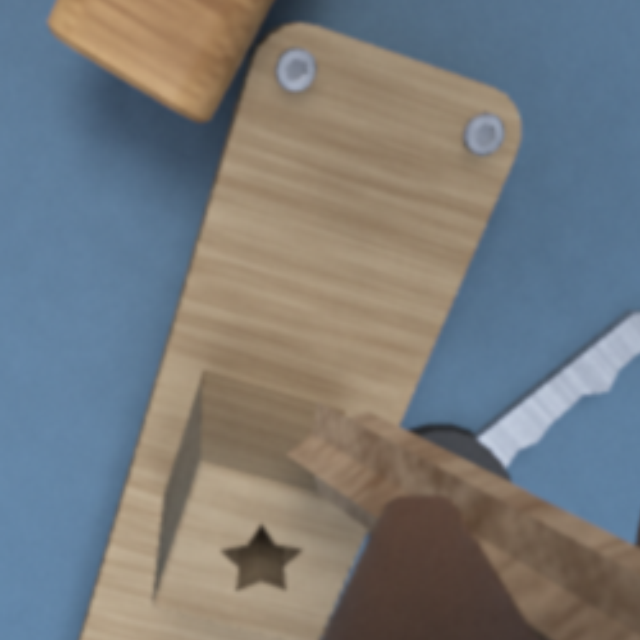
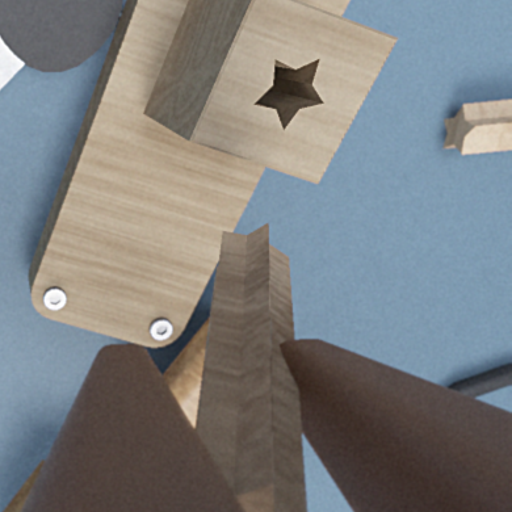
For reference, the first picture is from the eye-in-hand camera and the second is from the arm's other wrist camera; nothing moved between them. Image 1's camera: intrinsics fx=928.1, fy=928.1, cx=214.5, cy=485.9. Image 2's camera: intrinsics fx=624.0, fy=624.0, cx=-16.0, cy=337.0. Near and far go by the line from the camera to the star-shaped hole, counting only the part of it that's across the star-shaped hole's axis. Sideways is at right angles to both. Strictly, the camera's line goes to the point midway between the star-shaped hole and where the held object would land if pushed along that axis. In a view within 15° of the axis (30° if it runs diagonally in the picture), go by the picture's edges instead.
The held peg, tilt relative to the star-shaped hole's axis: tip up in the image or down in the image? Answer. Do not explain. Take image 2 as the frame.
Up
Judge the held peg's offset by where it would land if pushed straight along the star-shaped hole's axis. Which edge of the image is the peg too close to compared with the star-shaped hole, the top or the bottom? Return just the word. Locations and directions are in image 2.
bottom
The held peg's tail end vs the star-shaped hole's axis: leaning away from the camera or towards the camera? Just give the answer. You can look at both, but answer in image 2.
Towards
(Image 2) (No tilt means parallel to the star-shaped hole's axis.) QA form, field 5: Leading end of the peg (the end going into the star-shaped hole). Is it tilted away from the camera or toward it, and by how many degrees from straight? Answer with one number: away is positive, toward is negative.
16°
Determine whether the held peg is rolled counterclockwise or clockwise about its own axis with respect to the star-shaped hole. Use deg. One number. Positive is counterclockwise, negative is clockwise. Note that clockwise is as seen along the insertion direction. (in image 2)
19
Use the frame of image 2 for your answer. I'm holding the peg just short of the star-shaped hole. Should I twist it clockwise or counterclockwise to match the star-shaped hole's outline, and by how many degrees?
Clockwise, 19 degrees.
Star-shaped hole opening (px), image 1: (261, 561)
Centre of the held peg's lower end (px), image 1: (332, 446)
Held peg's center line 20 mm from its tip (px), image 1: (443, 514)
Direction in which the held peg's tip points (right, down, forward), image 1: [-0.35, -0.32, 0.88]
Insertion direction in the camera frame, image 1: [0.00, -0.46, 0.89]
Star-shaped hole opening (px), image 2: (291, 91)
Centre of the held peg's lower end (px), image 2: (249, 253)
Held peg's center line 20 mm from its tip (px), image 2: (247, 323)
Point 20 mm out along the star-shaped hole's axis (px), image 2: (365, 109)
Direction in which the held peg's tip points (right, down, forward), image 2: [0.35, -0.53, 0.78]
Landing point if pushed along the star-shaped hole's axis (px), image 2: (223, 229)
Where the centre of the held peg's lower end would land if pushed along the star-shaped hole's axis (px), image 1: (321, 404)
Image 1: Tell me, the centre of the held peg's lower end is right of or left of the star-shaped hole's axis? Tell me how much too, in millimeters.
9.8 mm right
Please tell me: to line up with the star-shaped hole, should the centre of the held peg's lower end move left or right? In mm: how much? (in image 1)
9.8 mm left
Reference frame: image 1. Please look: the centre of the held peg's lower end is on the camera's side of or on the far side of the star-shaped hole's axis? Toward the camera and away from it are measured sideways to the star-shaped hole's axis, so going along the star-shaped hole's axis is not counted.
Camera's side
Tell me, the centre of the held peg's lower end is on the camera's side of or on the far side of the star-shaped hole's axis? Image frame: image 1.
Camera's side
